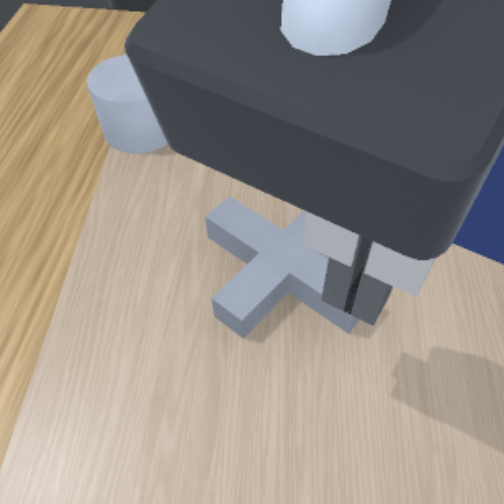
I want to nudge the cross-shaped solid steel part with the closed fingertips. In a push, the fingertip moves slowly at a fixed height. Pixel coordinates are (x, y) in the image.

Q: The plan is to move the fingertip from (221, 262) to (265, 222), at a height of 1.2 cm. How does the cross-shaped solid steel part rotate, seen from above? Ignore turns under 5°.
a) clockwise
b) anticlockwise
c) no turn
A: a
